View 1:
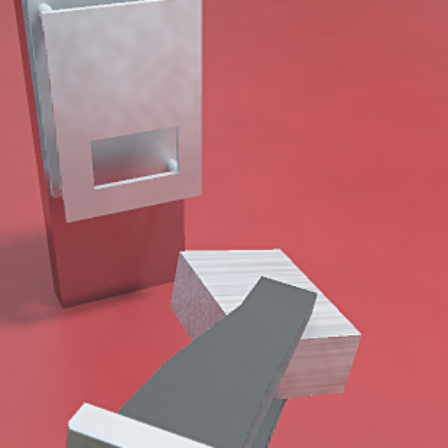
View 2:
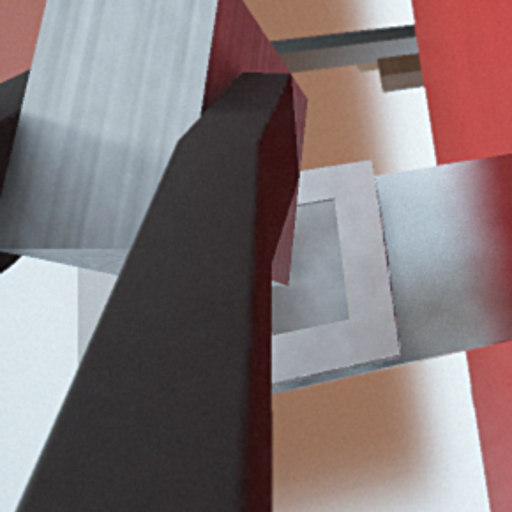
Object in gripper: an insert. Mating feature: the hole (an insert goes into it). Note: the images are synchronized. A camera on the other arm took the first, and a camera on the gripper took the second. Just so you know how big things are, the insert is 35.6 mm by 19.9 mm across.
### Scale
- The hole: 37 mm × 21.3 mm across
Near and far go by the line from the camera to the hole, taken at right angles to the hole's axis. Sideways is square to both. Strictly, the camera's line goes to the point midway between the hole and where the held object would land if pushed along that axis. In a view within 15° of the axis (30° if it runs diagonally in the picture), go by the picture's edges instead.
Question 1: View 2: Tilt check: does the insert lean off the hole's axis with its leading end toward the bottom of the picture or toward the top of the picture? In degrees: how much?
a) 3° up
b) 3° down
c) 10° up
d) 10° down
a
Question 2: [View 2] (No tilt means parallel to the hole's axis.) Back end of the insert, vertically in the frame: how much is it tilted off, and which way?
3°, down
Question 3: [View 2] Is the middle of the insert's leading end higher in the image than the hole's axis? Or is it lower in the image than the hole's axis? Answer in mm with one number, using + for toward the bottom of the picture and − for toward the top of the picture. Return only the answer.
0.2
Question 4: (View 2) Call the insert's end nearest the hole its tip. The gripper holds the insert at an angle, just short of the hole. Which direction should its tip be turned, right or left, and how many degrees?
Left, 3 degrees
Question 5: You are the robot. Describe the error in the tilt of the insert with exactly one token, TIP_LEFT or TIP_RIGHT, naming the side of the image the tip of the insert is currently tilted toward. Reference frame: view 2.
TIP_RIGHT
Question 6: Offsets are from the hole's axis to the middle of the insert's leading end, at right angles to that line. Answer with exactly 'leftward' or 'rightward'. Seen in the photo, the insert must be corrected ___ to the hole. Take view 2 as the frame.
leftward
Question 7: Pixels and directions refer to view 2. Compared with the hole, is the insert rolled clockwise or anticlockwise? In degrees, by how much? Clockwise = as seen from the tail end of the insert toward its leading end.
12° clockwise
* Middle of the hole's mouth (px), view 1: (136, 157)
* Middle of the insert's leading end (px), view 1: (225, 277)
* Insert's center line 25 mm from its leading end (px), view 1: (257, 317)
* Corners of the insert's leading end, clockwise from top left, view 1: (179, 251), (280, 249), (267, 301), (170, 306)
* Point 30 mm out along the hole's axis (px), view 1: (163, 190)
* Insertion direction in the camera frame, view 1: [-0.42, -0.55, 0.72]
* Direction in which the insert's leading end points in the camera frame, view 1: [-0.38, -0.51, 0.77]
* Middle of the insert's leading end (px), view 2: (243, 188)
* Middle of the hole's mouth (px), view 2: (304, 264)
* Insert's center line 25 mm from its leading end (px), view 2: (195, 154)
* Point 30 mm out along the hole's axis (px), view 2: (286, 245)
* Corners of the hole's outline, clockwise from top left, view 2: (261, 210), (334, 198), (349, 319), (272, 335)
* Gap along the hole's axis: 88.4 mm
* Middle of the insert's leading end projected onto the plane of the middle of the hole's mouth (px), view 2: (313, 265)
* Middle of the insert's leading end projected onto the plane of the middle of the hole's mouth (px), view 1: (134, 163)
